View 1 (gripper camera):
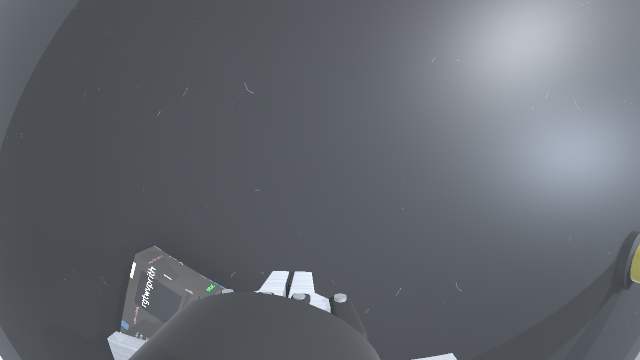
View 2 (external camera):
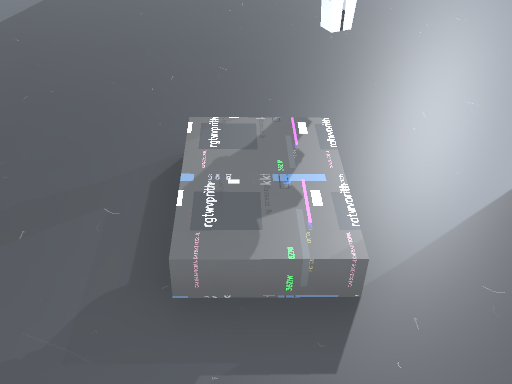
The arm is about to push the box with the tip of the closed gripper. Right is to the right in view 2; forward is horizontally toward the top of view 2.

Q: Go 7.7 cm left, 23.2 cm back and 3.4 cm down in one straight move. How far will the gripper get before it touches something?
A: All the way
